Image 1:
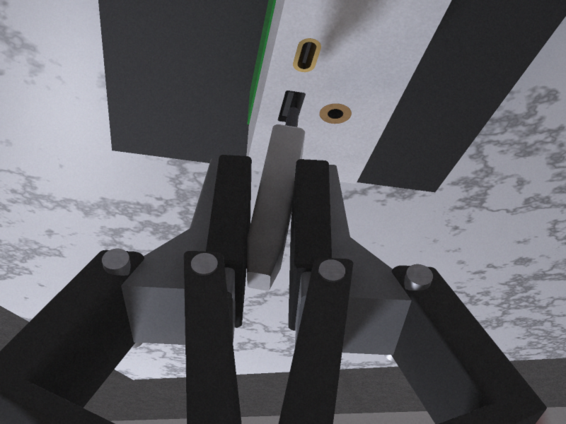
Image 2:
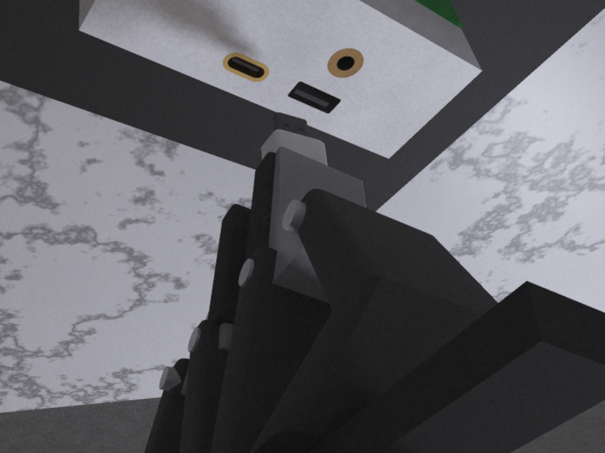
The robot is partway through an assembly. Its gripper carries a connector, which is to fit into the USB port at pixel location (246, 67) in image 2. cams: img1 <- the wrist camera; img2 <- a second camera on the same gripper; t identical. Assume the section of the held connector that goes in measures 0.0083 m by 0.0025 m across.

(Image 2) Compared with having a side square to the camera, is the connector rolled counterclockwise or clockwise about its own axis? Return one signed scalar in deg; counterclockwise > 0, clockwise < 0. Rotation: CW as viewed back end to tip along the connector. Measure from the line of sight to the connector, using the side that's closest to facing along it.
-33.1
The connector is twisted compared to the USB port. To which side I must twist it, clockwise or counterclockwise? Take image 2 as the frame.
Clockwise
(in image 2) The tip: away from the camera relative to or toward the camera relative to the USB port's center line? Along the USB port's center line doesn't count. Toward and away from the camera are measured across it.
away
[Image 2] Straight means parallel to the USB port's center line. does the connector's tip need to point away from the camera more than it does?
yes
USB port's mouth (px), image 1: (306, 55)
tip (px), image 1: (293, 117)
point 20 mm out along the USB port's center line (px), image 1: (305, 125)
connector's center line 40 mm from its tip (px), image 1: (261, 269)
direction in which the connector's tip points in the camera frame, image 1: [0.17, -0.85, 0.50]
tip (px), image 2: (289, 118)
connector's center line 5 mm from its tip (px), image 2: (291, 136)
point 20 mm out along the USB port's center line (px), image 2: (258, 132)
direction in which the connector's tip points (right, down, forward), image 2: [-0.10, -0.86, 0.50]
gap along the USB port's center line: 10.2 mm
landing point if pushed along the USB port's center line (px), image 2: (282, 87)
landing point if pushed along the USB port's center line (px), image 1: (294, 84)
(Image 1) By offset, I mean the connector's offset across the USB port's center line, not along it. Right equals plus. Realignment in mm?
2.7 mm
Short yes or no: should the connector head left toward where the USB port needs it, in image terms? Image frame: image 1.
No
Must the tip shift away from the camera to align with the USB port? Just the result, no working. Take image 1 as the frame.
no
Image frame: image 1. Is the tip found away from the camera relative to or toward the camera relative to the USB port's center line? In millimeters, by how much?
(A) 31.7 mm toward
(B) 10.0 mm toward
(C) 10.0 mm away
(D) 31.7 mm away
C
